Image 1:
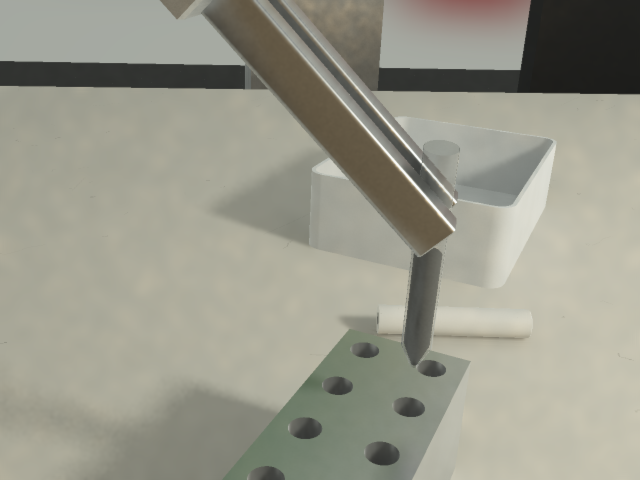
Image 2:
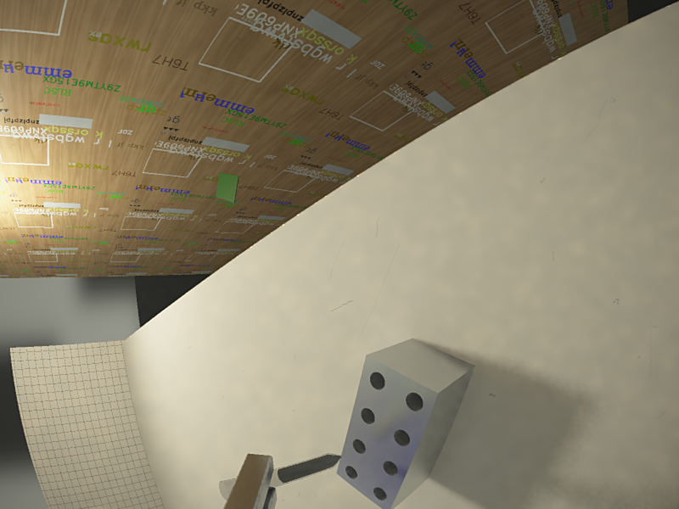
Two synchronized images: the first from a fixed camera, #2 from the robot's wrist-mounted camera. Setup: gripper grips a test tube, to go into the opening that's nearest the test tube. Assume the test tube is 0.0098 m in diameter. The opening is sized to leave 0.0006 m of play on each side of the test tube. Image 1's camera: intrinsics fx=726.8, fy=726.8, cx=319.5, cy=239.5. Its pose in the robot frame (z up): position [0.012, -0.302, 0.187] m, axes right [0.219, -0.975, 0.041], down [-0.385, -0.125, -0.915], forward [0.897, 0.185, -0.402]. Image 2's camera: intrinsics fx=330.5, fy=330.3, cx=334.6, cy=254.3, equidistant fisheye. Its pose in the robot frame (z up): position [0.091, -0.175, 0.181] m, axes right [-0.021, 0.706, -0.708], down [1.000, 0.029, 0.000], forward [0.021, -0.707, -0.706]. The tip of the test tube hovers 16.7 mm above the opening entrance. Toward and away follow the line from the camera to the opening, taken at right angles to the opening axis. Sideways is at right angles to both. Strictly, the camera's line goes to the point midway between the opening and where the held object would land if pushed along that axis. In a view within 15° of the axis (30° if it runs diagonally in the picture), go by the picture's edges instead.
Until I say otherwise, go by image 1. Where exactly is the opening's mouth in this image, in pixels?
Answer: (408, 407)
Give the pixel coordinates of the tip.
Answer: (413, 365)
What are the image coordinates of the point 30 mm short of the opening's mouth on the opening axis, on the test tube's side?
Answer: (417, 330)
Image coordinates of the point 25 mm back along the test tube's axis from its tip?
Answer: (421, 304)
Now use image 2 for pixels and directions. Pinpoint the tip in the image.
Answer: (340, 456)
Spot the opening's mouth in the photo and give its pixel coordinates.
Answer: (359, 446)
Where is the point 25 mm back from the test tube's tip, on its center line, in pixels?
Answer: (309, 467)
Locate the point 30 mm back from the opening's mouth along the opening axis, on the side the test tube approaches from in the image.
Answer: (325, 465)
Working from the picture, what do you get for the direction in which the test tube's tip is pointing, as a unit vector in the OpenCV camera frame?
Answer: [0.71, 0.16, 0.69]
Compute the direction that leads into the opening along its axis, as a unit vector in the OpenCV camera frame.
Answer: [0.71, 0.00, 0.71]
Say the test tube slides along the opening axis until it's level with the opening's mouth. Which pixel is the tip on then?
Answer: (358, 446)
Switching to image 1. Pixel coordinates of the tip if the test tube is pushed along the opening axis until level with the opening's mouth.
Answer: (409, 407)
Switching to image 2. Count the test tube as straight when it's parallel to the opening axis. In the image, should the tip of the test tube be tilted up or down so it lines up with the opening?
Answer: up
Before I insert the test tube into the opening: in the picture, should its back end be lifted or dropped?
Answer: Dropped
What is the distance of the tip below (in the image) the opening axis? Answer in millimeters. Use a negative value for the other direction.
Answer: 0
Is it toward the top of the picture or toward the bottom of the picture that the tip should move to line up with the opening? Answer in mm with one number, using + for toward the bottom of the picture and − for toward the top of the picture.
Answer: 0
